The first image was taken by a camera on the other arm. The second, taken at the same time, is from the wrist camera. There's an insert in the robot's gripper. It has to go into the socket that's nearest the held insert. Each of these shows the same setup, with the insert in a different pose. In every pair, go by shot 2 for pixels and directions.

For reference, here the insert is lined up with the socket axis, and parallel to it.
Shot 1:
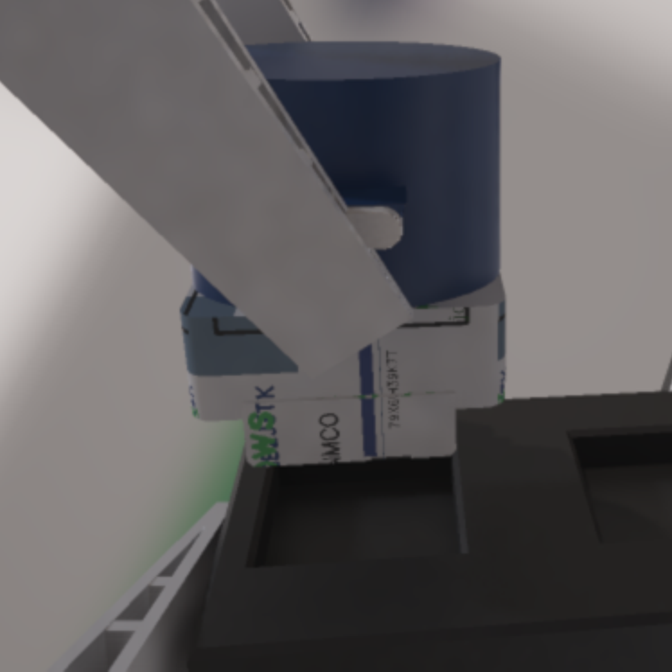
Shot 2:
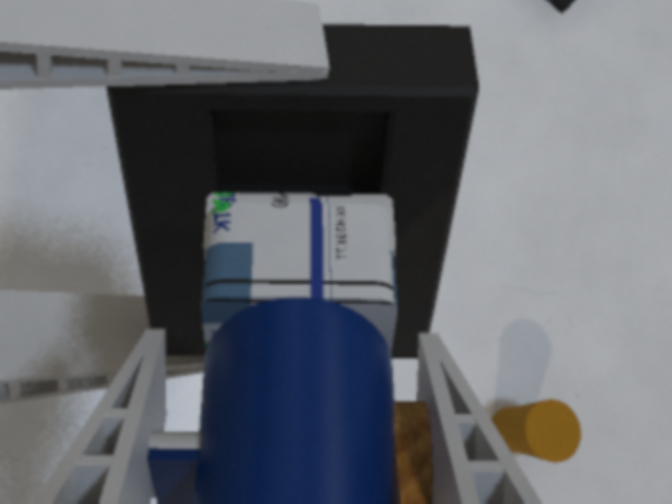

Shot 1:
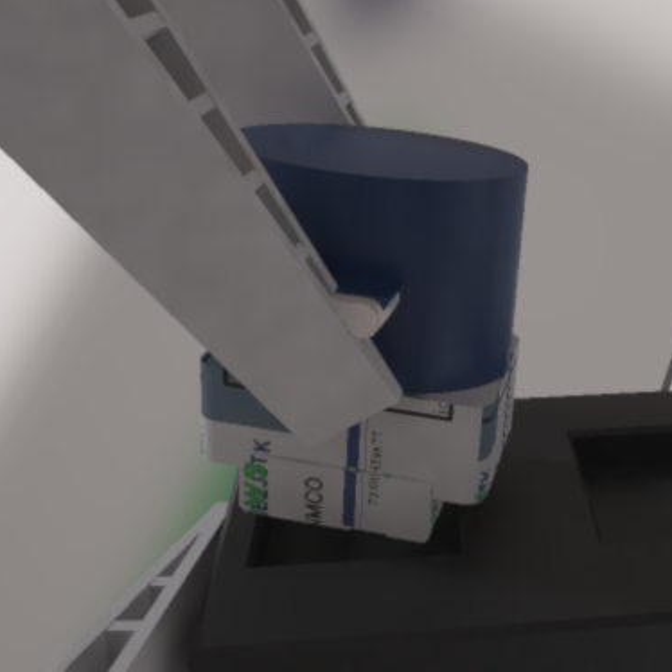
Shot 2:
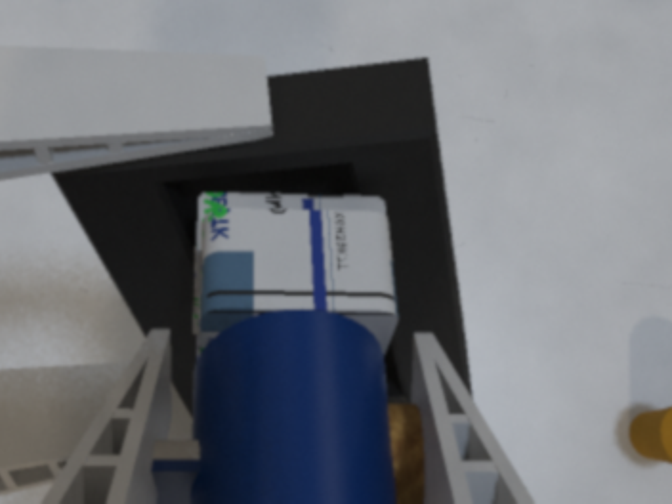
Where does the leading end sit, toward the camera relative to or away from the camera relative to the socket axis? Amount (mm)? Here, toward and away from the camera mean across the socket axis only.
Toward, 0.3 mm
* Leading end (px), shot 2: (283, 238)

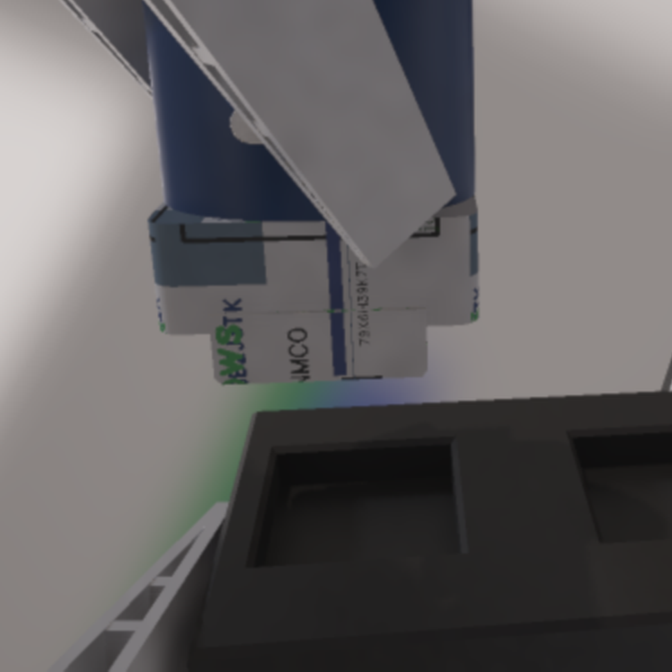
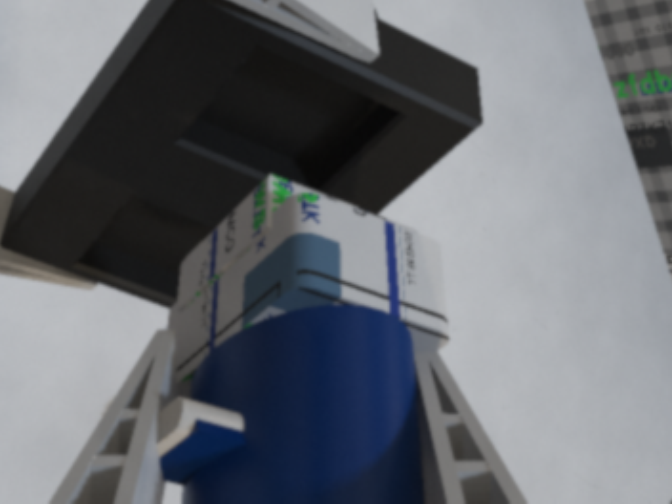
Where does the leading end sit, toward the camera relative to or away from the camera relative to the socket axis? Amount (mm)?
Toward, 2.1 mm
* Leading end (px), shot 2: (298, 242)

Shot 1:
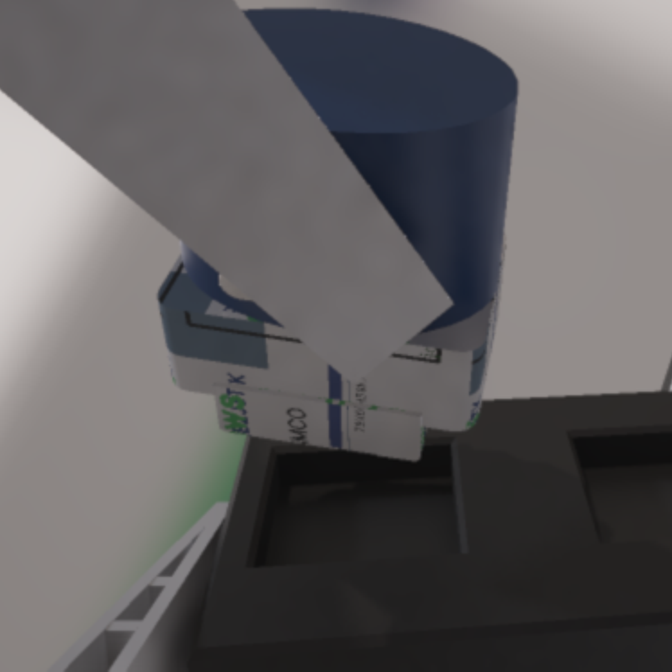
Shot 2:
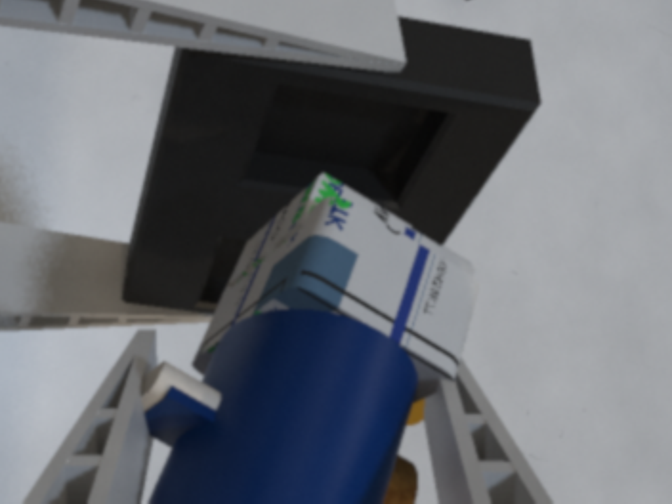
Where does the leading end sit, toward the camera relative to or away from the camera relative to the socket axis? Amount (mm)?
Toward, 1.0 mm
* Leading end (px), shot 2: (357, 248)

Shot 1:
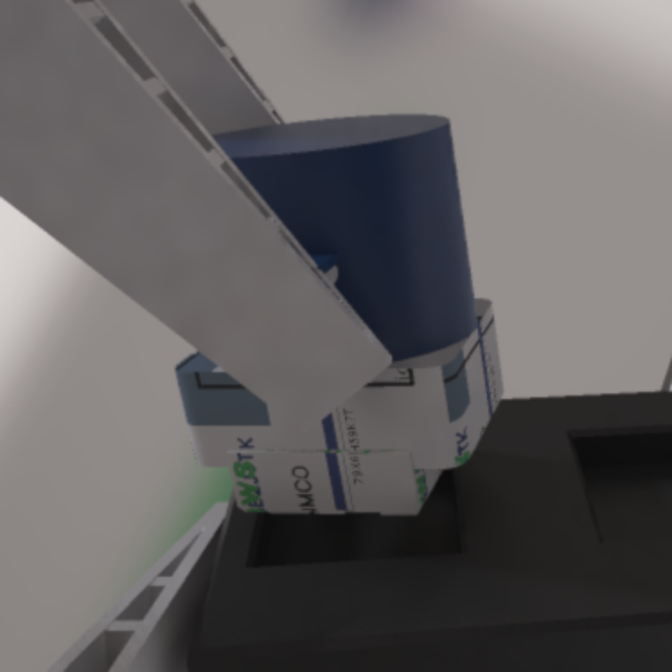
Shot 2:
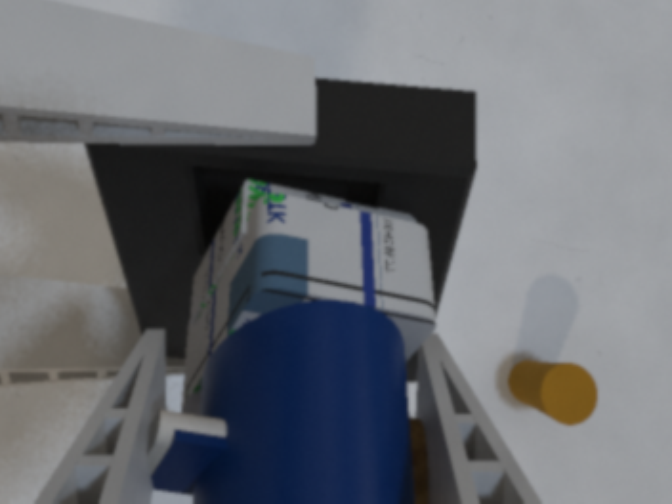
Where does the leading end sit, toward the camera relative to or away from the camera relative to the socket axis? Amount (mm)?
Away, 0.2 mm
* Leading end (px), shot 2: (300, 242)

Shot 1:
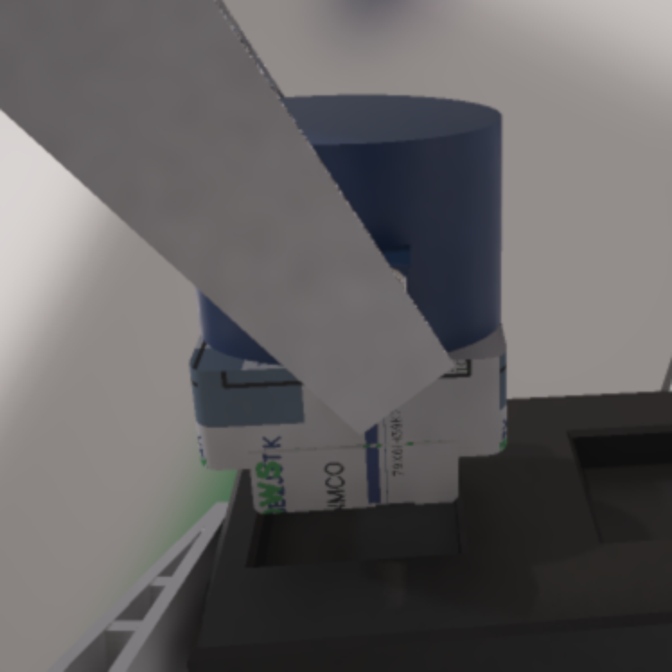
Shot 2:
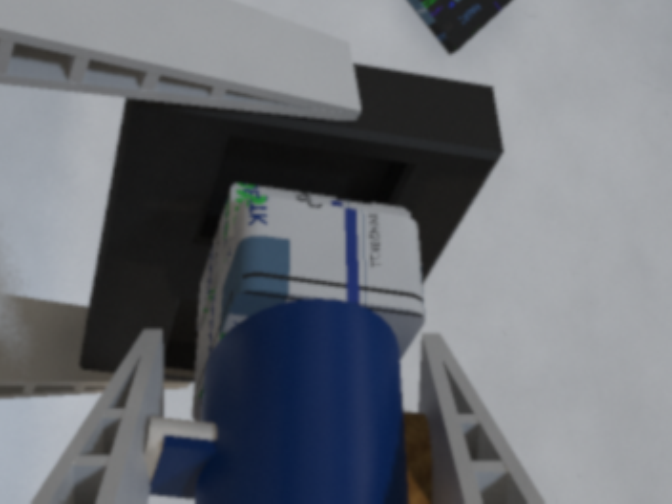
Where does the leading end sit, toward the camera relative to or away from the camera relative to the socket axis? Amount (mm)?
Away, 0.4 mm
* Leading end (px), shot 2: (300, 242)
